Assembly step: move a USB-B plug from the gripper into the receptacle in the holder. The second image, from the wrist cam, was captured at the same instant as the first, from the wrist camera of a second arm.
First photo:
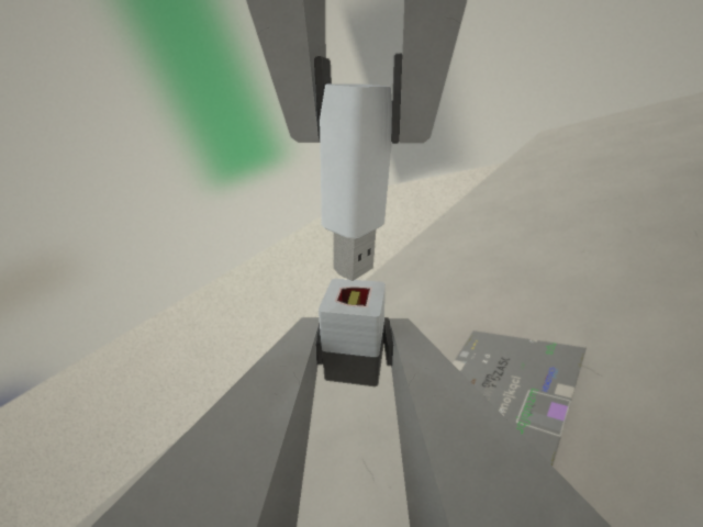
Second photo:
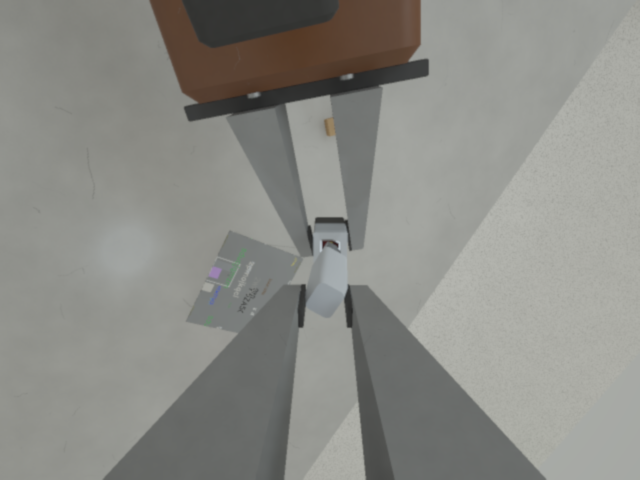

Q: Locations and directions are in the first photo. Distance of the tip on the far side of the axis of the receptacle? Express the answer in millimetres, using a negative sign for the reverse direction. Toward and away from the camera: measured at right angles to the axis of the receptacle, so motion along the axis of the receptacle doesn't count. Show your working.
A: The first photo: tip at (351, 270), receptacle at (353, 295)
The second photo: tip at (330, 252), receptacle at (330, 248)
Let g be the gap along the axis, d the offset away from the first photo's camera, and s the offset to the right in the first photo
s ≈ -0.3 mm
In the first photo it looks 6.3 mm out along the axis: 0.83 g + 0.56 d = 6.3
In the second photo it looks 1.6 mm out along the axis: 0.39 g + 0.91 d + 0.13 s = 1.6
Solving: g = 9.0 mm, d = -2.0 mm
Answer: -2.0

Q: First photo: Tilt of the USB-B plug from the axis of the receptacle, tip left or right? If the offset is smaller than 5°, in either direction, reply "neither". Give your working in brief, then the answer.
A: Tip at (351, 270)
30 mm back along its center line: (356, 143)
If it were straight, that would be at (348, 142)
The difference has a component of 7.7 px right
At about 4.92 px/mm, that's 7.7 / 4.92 = 1.6 mm
Its rear end leans asin(1.6 / 30) = 3° that way, so its tip points left
Answer: neither

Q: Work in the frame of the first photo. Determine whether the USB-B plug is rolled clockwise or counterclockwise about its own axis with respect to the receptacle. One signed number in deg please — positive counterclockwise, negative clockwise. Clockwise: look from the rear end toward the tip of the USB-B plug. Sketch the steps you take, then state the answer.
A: Across its tip, its midline runs from (340, 264) to (363, 275)
Matched to the receptacle, that would run from (337, 268) to (366, 271)
So it's rolled about 30° clockwise
Answer: -30

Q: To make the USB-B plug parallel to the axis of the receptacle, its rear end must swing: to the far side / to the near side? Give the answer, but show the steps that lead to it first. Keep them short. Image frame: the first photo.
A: If it were straight, the USB-B plug would be seen about 61° from end-on
It's seen about 58° from end-on
Its rear end leans 61 - 58 = 3° to the near side, so its tip points to the far side
Answer: Far side

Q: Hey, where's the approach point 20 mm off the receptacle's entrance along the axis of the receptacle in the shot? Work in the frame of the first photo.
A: (352, 225)

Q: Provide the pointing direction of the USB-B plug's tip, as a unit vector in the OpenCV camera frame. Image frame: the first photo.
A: [-0.03, 0.86, 0.51]

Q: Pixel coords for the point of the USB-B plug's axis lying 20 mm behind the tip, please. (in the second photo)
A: (328, 272)

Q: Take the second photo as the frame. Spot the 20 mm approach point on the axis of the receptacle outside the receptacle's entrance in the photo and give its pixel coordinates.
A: (330, 268)

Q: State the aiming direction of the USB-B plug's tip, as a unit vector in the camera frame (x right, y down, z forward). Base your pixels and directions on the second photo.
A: [0.08, -0.33, 0.94]

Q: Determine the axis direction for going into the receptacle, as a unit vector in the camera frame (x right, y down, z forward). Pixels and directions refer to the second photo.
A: [0.02, -0.36, 0.93]

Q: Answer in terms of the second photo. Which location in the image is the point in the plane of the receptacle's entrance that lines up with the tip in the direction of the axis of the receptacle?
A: (330, 244)

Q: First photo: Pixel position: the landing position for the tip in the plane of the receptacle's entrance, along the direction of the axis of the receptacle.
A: (352, 300)

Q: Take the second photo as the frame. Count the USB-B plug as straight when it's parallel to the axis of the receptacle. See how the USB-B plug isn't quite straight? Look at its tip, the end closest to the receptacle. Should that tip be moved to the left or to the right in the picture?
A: Left

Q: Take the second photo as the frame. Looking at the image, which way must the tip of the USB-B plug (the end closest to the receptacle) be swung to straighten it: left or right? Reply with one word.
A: left
